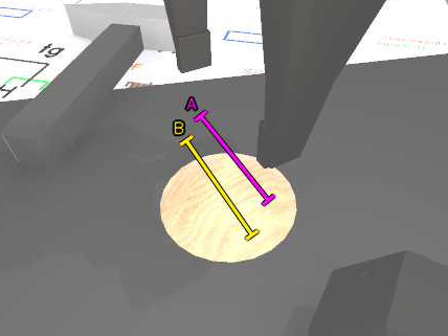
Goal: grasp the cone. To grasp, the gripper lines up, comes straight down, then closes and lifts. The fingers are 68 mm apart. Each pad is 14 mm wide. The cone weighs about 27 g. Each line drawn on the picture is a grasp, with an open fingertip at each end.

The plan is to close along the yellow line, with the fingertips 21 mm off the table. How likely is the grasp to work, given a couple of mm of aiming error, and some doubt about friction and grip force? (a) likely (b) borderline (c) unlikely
c
